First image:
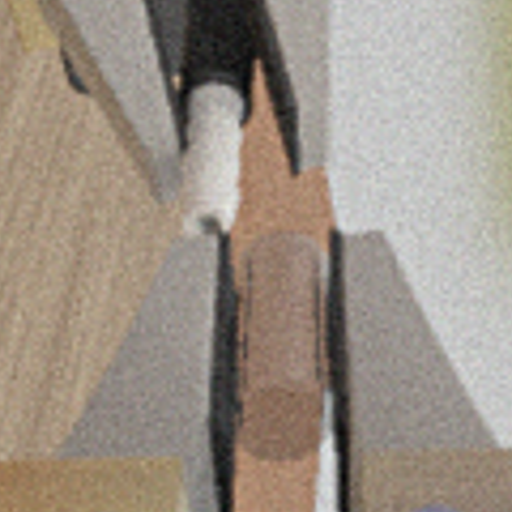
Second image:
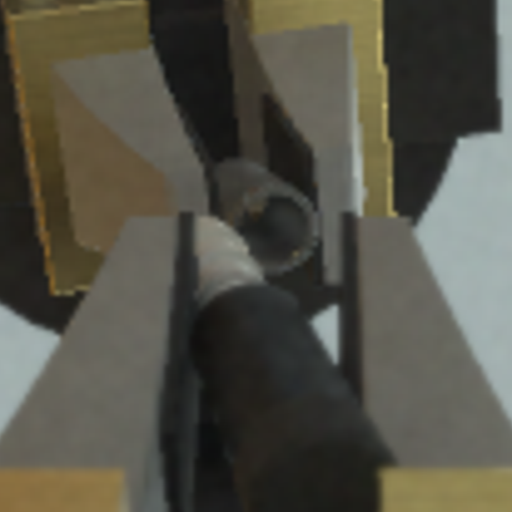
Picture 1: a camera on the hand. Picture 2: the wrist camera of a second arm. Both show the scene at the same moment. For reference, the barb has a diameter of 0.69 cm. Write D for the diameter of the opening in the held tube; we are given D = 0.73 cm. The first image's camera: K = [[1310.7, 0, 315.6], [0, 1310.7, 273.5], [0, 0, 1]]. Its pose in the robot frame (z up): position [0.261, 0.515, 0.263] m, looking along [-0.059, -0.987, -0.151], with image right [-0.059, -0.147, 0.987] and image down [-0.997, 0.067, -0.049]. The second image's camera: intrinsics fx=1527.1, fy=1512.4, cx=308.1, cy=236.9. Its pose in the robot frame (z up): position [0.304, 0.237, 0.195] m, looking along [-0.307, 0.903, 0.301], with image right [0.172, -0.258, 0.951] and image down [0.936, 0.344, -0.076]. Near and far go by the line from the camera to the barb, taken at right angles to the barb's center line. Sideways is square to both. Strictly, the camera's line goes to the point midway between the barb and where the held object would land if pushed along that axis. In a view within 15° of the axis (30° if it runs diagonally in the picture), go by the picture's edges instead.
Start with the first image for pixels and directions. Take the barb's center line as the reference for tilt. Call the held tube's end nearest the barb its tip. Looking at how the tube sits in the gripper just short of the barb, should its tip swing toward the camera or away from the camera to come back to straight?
Its tip should swing 9° toward the camera.
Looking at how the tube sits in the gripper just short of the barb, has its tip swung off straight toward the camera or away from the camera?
Its tip has swung 9° away from the camera.
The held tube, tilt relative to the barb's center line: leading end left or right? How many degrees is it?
right, 1 degree
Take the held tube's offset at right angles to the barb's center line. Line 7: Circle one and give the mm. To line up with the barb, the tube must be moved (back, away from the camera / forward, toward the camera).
Back, away from the camera, 4.7 mm
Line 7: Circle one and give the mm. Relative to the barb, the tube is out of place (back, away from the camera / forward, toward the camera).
Forward, toward the camera, 4.7 mm
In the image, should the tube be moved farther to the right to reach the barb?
No
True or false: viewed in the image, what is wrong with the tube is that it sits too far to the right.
True
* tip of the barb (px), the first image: [206, 226]
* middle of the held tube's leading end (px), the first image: [283, 268]
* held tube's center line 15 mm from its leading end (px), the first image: [281, 352]
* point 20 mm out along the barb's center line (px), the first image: [197, 351]
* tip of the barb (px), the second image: [204, 243]
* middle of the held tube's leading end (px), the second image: [274, 229]
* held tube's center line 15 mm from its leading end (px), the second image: [250, 209]
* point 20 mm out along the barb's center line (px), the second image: [175, 184]
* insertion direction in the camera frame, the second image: [0.22, 0.32, -0.92]
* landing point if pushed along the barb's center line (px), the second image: [298, 267]
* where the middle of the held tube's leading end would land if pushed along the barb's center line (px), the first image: [283, 196]
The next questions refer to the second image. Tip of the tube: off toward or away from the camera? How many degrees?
Toward, 9°
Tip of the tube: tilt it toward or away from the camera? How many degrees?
Away, 9°
